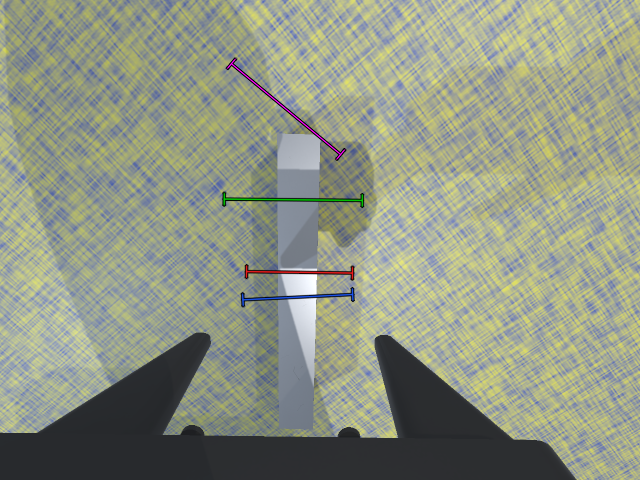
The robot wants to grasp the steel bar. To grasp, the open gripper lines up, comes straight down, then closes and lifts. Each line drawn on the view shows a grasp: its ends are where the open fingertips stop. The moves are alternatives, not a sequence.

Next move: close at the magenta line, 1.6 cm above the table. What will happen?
A finger catches its edge, and pushes it aside.

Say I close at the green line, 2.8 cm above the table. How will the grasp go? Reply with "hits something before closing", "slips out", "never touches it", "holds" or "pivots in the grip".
pivots in the grip
